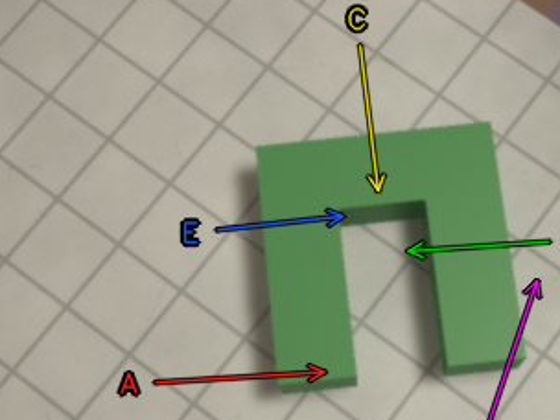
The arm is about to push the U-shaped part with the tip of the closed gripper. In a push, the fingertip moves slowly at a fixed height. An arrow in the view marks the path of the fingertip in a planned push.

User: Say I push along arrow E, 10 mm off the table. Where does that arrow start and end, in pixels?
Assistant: From (216, 229) to (342, 216)

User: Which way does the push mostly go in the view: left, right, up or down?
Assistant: right

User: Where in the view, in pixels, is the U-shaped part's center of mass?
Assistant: (385, 245)

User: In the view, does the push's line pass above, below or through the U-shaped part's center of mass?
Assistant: Above it

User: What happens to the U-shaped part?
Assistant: It slides, and turns clockwise by about 15° (seen from above).
